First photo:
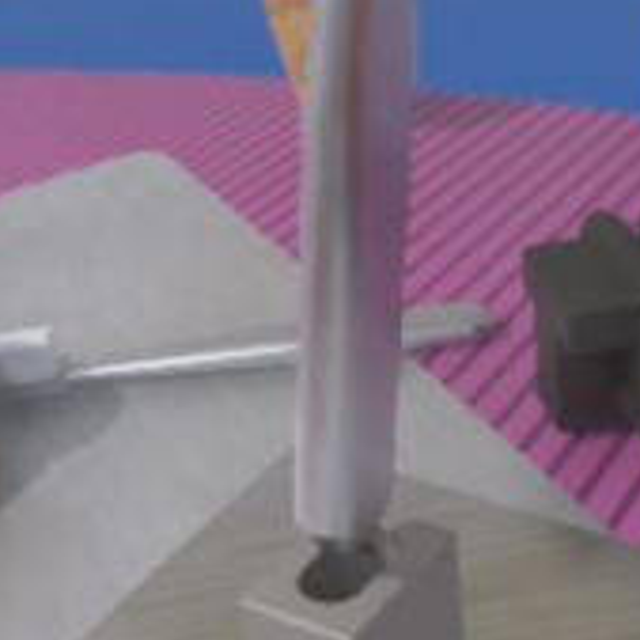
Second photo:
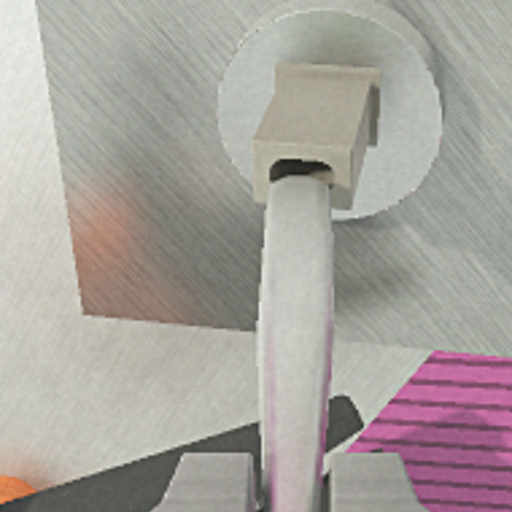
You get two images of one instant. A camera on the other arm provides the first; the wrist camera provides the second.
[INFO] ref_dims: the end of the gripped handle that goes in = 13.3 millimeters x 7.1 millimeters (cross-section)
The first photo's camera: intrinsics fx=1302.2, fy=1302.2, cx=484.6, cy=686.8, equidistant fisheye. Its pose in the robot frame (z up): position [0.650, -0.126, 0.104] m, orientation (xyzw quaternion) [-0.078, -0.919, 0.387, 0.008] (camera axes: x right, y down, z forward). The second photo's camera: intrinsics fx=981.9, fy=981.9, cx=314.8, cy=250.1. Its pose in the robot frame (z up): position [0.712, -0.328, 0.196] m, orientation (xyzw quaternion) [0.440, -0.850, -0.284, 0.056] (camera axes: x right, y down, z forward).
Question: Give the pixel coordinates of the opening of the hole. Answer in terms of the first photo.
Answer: (348, 563)
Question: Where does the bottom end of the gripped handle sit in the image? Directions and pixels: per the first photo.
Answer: (344, 538)
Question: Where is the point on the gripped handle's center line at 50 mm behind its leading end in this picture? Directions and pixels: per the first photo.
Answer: (360, 91)
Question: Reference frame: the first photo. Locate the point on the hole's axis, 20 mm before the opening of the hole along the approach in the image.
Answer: (327, 414)
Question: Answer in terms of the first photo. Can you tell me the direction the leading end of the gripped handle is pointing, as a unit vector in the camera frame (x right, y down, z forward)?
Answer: [-0.08, 0.78, 0.62]
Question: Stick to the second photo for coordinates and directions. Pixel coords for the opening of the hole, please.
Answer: (302, 176)
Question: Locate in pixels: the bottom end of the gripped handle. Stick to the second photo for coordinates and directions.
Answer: (299, 184)
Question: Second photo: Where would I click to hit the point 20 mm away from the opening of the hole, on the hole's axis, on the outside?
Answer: (285, 224)
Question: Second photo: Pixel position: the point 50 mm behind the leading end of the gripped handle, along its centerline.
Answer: (295, 339)
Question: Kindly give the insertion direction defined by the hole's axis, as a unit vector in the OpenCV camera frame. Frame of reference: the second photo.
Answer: [0.15, -0.53, 0.83]
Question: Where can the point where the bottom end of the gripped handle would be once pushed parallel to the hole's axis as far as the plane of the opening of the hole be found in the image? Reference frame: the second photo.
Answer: (302, 176)
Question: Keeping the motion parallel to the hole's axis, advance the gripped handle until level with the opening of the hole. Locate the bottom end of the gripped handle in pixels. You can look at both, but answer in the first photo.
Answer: (348, 563)
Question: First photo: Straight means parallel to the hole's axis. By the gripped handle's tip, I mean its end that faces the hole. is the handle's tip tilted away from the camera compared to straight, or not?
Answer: no
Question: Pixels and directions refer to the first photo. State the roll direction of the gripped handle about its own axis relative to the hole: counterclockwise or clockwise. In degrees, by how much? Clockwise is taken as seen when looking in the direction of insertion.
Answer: 0 degrees
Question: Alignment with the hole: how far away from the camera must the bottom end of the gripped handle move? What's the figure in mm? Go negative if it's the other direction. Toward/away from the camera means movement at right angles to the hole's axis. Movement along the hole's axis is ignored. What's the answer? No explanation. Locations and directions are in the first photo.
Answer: -0.1
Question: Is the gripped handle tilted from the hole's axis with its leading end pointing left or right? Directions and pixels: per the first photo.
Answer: Left
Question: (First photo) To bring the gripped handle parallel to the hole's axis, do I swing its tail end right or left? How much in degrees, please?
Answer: Left, 8 degrees
